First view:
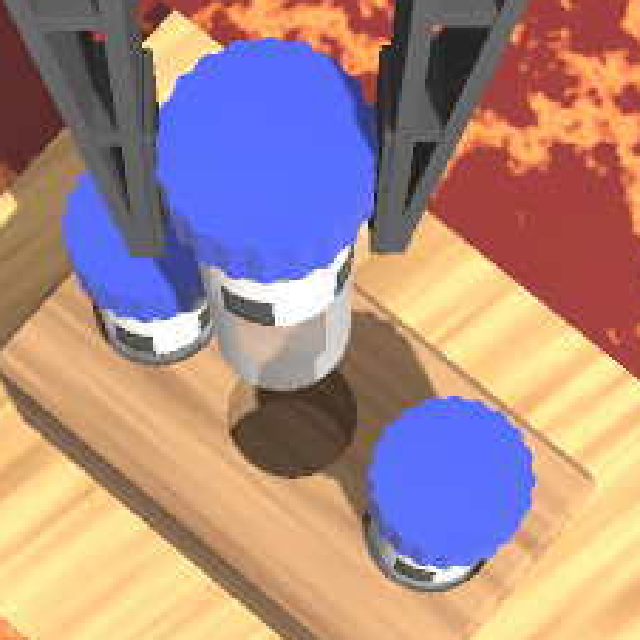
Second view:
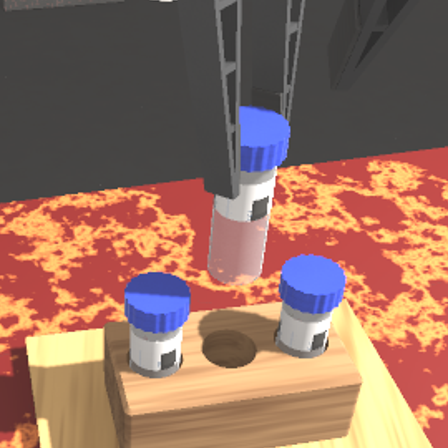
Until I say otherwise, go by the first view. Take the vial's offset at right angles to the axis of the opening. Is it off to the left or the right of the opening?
left
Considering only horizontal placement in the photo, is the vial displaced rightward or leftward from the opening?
It's displaced leftward.
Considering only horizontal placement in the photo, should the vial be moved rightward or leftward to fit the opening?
It should be moved rightward.
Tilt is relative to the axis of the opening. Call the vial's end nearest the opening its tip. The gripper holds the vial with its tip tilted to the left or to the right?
The tip is tilted to the right.
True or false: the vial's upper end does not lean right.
true
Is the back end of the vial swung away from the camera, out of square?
No
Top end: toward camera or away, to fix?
away
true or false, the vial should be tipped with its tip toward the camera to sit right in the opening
true
